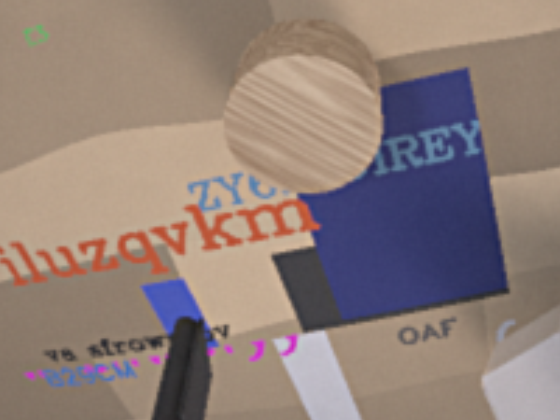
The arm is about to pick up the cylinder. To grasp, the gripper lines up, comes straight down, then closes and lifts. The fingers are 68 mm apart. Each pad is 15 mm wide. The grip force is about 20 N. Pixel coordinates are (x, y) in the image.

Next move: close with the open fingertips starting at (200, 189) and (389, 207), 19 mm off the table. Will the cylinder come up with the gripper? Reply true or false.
false
